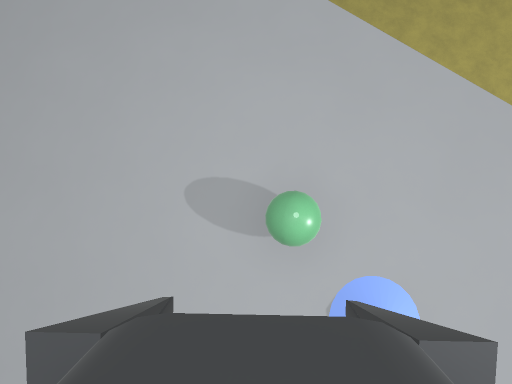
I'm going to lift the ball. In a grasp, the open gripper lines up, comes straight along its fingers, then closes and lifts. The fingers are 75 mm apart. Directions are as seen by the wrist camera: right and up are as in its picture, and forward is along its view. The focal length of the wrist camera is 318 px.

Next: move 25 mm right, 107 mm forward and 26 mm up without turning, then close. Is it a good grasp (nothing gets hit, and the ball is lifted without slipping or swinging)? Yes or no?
Yes

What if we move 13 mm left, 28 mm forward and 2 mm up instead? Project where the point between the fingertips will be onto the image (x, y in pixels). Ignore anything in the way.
(233, 282)

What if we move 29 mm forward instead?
(258, 286)
